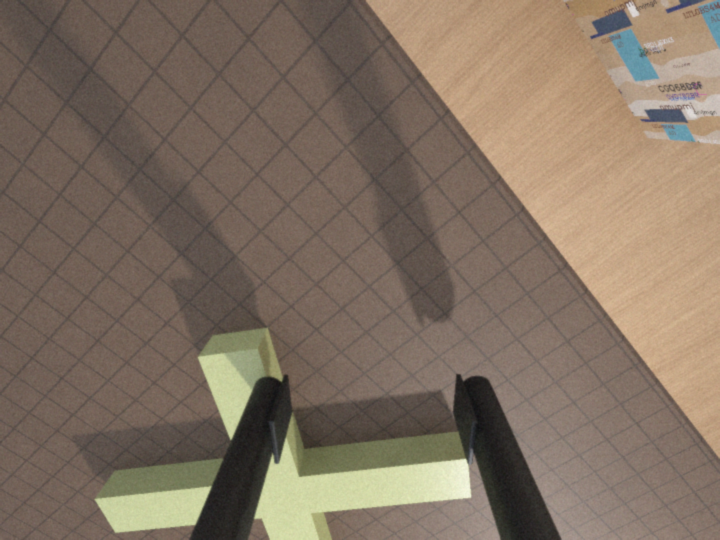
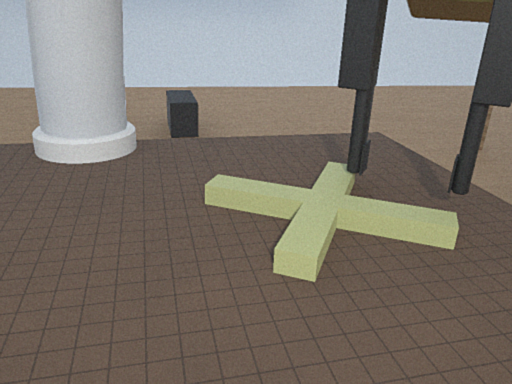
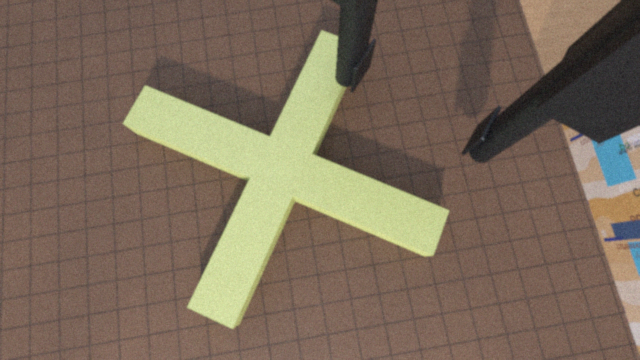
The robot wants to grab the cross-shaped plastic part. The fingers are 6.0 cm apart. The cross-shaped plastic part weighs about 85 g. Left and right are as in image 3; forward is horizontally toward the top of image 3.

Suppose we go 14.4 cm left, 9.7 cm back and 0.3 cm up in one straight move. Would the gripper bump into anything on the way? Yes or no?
No
